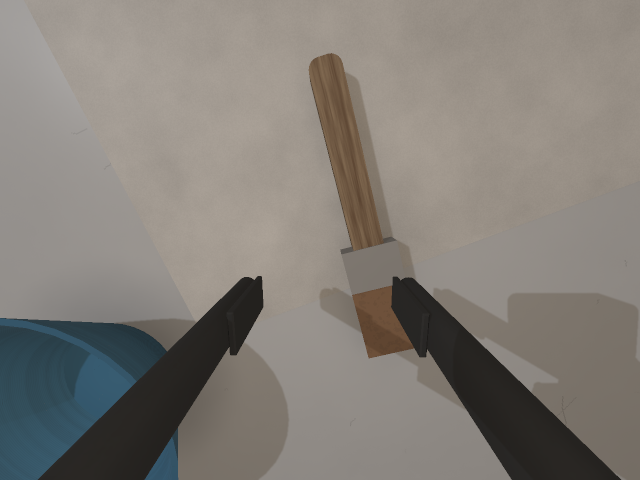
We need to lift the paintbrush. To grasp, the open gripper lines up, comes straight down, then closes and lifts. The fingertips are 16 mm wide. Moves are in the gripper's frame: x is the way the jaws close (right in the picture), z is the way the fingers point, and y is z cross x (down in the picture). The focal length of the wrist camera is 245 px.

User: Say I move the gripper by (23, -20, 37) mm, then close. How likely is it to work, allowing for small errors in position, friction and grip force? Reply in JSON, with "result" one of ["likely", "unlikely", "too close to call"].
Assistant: {"result": "likely"}

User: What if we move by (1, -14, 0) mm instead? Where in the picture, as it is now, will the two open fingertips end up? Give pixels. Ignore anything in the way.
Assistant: (262, 263) and (394, 263)

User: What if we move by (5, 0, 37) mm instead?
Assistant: (286, 268) and (384, 268)
